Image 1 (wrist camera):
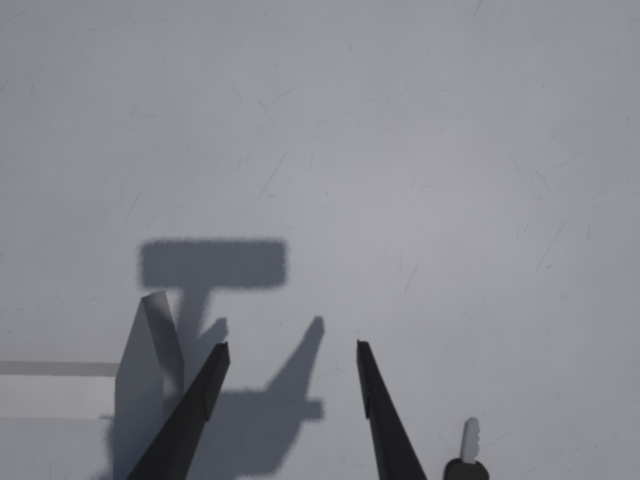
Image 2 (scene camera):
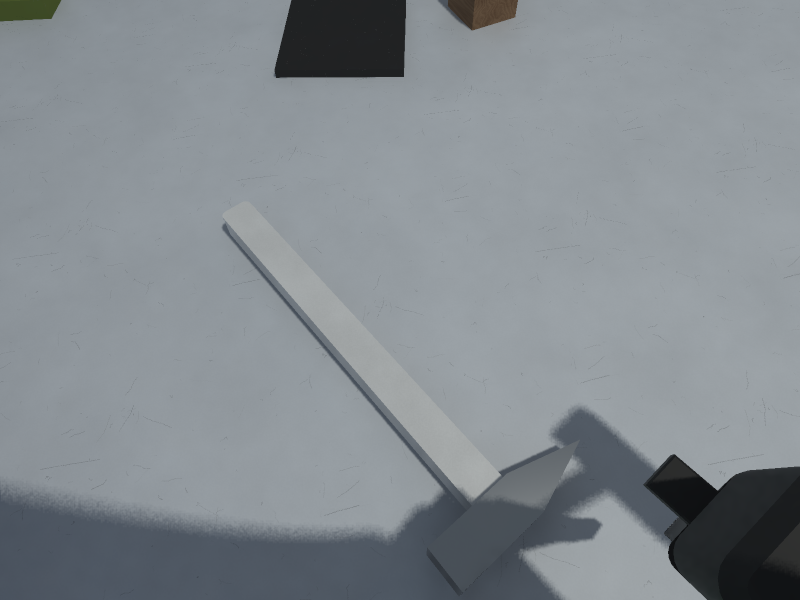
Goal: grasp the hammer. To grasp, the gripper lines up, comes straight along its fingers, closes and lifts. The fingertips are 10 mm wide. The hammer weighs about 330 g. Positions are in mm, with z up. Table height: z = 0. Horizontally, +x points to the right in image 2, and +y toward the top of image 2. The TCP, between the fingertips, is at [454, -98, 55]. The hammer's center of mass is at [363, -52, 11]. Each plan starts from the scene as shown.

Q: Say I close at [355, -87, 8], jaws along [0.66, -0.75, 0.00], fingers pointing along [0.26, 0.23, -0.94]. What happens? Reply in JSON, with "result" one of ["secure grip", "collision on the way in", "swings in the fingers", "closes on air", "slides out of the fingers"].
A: {"result": "secure grip"}

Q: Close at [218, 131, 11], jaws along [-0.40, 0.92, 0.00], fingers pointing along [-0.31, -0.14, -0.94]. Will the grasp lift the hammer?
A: No.

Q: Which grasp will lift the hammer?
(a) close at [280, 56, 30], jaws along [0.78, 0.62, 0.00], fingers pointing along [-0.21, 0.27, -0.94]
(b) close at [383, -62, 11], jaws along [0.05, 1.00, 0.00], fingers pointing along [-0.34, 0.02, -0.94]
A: (b)

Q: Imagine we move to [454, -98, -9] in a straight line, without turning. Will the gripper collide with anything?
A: Yes

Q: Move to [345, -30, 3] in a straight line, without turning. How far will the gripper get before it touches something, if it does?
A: About 96 mm

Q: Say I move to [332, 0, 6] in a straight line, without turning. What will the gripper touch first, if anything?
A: The hammer

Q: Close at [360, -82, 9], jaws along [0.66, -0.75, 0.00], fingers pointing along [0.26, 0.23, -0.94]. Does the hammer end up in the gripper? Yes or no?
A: Yes

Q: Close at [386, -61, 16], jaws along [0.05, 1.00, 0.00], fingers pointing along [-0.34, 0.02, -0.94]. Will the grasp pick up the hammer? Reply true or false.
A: true

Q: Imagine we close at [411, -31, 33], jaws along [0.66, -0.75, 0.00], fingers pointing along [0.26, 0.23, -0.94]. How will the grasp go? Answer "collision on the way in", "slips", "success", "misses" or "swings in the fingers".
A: misses

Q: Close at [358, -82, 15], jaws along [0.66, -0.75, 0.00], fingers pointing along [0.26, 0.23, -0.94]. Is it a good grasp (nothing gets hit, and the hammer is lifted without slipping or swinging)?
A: Yes.
